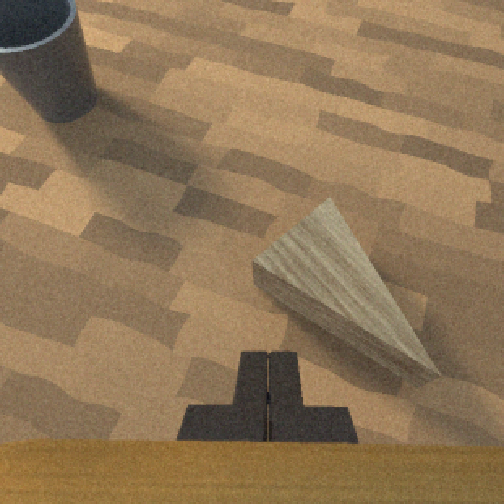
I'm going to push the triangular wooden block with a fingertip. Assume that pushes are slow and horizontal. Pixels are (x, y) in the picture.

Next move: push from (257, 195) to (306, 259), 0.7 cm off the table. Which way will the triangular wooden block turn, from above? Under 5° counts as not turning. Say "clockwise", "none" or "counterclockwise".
none
